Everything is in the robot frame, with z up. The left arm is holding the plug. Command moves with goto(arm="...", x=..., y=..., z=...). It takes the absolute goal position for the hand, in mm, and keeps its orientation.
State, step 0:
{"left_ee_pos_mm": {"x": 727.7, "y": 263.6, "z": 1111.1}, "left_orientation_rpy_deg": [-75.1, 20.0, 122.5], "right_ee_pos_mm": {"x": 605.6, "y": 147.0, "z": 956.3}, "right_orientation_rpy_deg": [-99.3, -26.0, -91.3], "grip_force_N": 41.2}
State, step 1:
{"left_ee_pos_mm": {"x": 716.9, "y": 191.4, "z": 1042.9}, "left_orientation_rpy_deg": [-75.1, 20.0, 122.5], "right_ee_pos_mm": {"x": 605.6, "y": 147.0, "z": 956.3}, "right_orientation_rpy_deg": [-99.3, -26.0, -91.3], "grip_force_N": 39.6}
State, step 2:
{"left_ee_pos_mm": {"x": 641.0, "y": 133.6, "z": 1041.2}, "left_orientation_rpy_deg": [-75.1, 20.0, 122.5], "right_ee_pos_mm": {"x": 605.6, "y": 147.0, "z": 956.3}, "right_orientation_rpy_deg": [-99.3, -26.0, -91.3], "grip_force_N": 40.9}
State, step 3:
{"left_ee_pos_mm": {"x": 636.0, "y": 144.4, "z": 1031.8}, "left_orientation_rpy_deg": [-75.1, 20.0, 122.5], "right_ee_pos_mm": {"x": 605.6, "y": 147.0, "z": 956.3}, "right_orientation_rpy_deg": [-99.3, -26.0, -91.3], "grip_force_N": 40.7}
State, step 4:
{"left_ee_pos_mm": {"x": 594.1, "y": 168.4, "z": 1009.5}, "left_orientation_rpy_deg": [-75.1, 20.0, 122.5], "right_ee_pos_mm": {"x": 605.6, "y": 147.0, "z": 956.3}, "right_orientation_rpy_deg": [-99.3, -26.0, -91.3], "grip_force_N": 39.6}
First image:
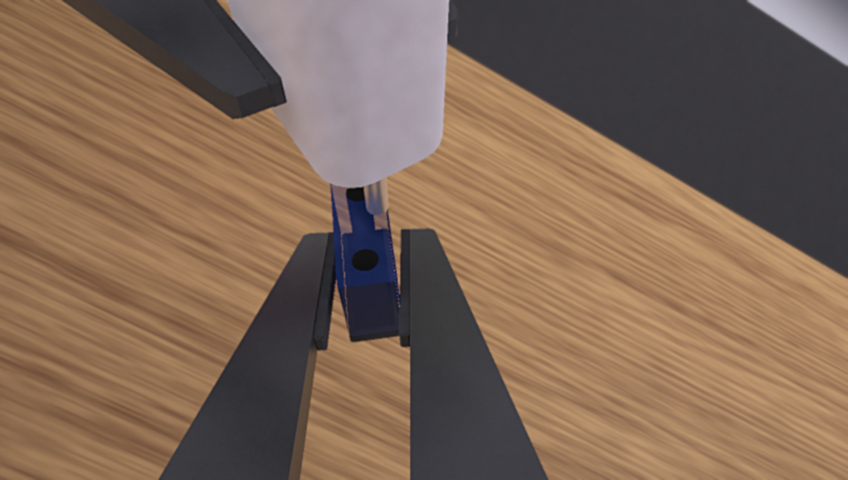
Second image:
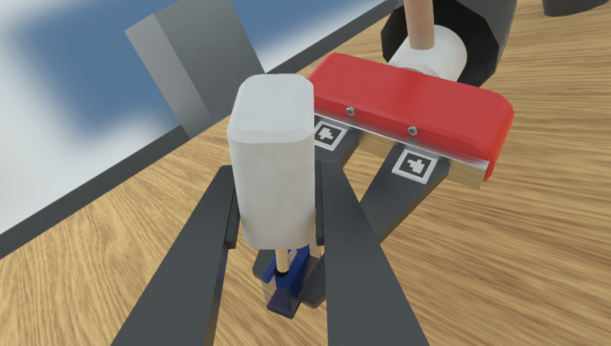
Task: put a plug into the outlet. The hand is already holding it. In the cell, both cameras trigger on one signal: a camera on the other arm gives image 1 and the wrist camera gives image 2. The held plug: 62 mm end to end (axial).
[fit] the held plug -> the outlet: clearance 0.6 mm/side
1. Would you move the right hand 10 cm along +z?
goto(arm="right", x=605.6, y=147.0, z=1056.3)
